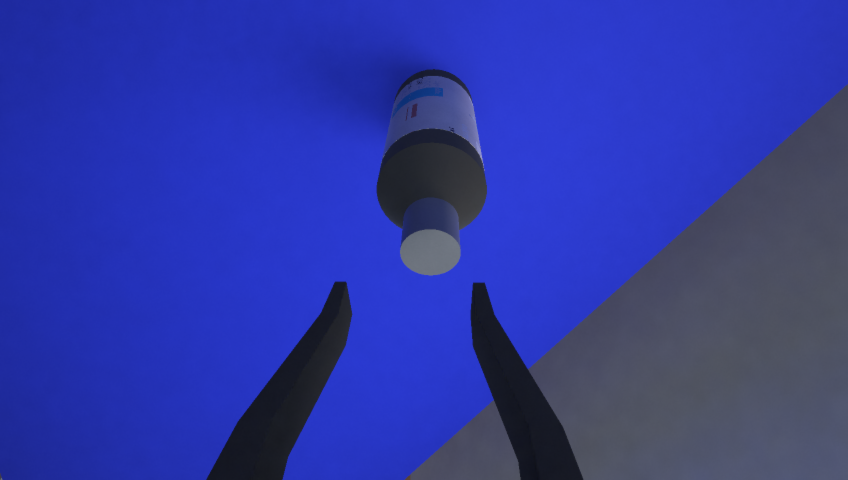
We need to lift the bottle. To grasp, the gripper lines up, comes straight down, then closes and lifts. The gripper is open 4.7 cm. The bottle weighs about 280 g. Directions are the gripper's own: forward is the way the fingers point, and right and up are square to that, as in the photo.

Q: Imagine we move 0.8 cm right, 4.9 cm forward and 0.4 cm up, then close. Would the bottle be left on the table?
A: No

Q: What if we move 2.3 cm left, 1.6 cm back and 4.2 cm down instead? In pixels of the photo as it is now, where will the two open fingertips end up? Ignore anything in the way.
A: [301, 396] and [412, 398]

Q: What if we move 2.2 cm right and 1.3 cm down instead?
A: [408, 320] and [526, 321]

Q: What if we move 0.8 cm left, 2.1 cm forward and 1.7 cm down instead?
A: [344, 291] and [449, 291]

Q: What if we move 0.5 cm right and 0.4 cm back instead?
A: [359, 307] and [484, 308]

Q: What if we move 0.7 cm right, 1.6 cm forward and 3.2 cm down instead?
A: [378, 321] and [480, 322]

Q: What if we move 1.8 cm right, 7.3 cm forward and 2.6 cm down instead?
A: [409, 233] and [493, 234]
